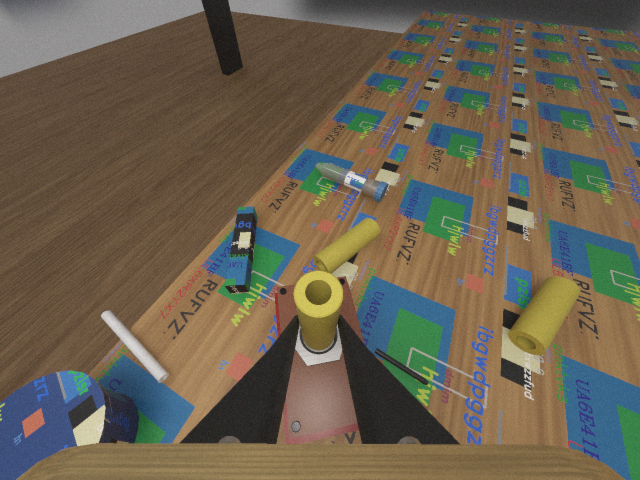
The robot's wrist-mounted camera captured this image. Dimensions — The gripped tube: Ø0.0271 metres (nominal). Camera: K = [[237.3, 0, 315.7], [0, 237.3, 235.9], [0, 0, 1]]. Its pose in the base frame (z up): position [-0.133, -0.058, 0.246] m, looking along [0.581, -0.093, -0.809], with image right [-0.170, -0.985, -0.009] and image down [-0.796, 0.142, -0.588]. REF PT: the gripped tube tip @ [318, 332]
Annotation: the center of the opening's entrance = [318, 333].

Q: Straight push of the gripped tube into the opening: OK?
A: Yes. It's lined up and straight, so guide it straight in.
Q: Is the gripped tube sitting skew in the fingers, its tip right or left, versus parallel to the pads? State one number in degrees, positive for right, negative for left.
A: 0
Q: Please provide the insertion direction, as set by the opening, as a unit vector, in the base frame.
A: [0.00, 0.00, -1.00]
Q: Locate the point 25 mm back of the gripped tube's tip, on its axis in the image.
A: [318, 323]
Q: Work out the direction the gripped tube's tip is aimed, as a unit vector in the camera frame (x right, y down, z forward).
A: [0.01, 0.59, 0.81]
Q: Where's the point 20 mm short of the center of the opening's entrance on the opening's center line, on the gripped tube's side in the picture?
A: [318, 326]
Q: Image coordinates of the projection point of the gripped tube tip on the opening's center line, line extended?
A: [318, 332]
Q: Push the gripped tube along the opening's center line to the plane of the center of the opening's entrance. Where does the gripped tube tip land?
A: [318, 333]
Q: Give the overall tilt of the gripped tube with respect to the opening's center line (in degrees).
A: 0°
